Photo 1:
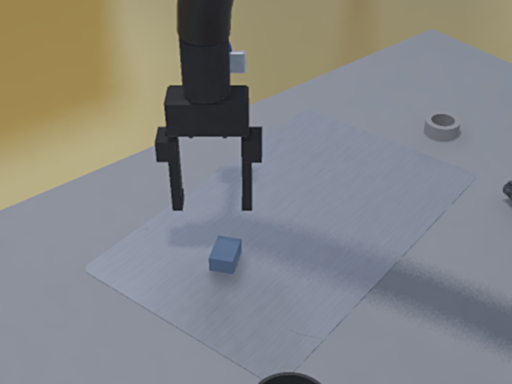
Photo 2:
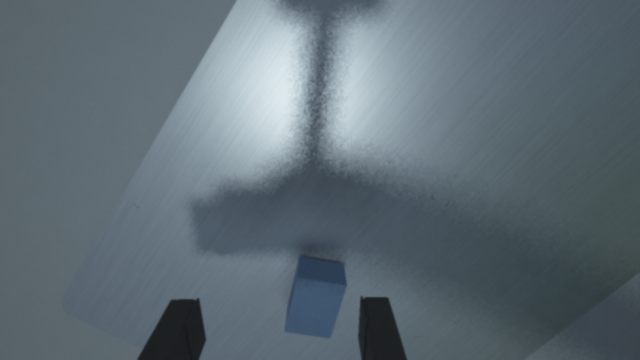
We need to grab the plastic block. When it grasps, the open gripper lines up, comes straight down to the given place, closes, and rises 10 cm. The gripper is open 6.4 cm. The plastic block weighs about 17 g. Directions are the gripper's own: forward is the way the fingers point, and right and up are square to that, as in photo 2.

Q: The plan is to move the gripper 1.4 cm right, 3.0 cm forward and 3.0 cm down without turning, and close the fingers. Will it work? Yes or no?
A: No
